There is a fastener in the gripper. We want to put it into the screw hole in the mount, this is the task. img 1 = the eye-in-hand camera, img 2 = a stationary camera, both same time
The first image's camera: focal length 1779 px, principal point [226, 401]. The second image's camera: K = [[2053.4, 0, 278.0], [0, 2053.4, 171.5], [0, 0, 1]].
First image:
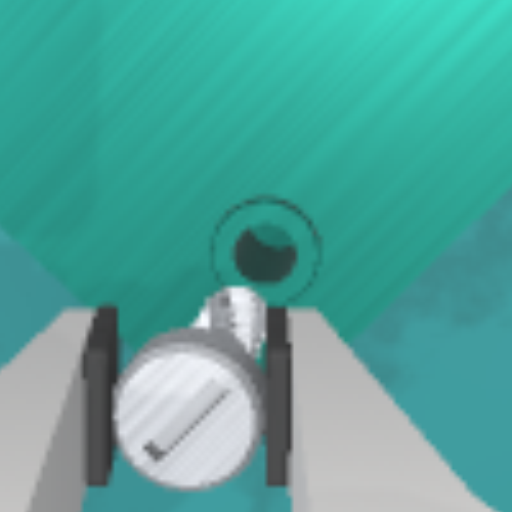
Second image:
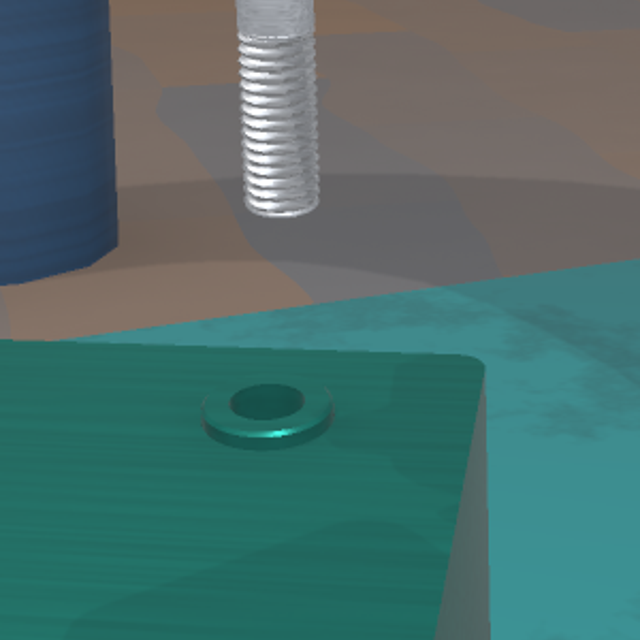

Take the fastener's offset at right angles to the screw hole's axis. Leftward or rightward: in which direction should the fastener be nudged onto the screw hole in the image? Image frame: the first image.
Rightward

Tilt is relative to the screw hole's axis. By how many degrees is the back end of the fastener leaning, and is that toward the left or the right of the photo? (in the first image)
2°, toward the left.

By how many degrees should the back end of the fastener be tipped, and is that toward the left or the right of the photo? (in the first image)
2°, toward the right.

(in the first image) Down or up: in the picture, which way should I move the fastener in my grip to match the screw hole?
up

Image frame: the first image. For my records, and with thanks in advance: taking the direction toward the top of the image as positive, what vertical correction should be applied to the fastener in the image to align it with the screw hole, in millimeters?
+2.5 mm
